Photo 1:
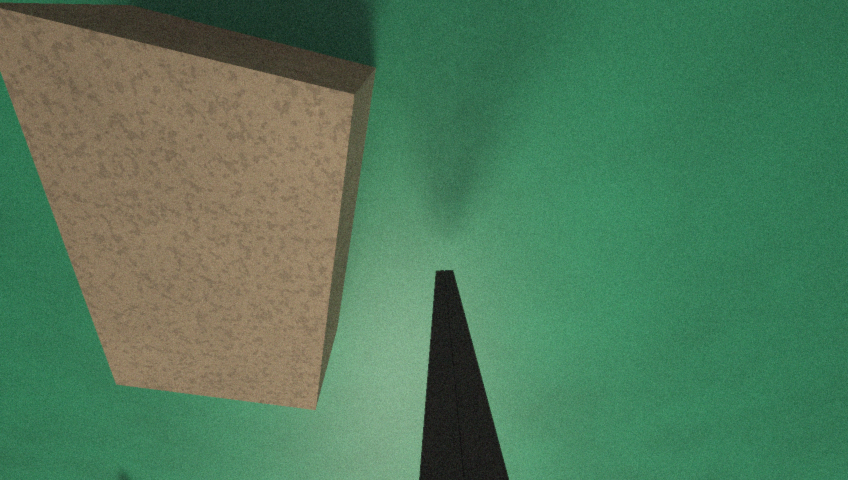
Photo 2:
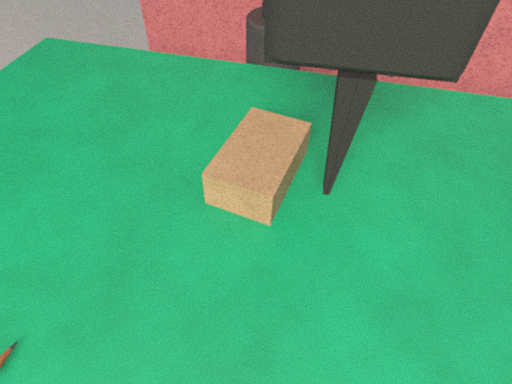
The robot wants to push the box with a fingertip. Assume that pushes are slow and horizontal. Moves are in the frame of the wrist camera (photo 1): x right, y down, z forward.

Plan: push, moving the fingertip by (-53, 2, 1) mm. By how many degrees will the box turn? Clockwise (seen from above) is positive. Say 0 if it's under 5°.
19

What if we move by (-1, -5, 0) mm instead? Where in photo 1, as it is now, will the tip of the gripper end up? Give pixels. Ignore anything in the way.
(439, 269)
